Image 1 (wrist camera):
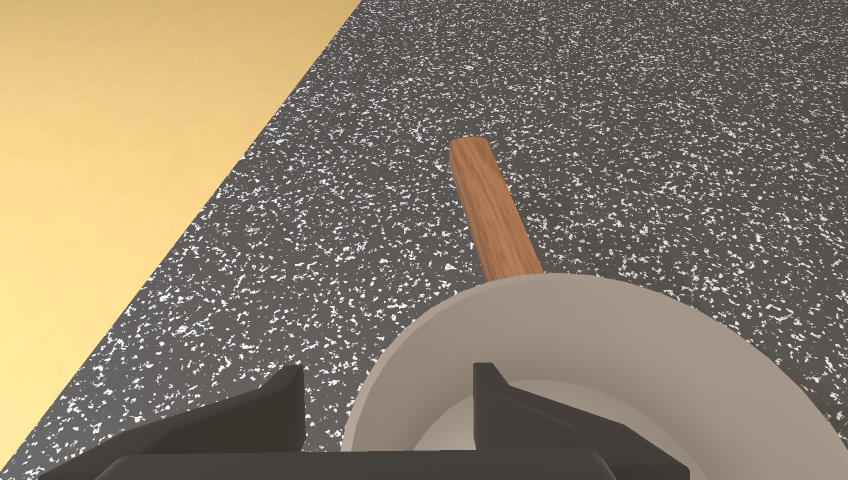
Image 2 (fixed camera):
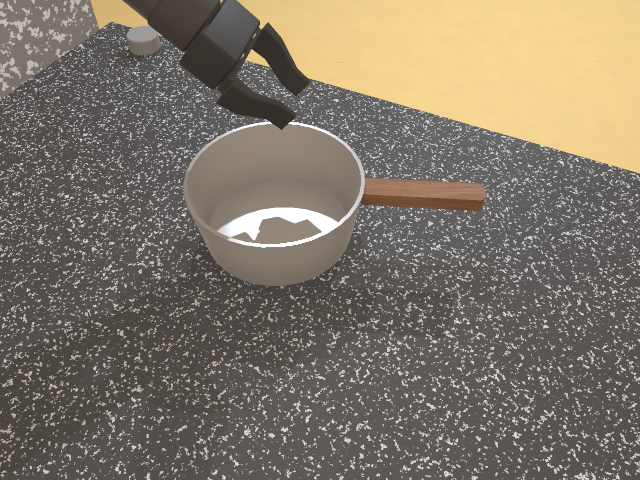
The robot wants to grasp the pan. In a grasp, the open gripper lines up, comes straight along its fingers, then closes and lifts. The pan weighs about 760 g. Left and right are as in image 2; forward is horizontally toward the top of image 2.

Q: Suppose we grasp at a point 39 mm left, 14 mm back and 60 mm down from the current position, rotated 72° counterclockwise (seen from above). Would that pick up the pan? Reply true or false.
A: false
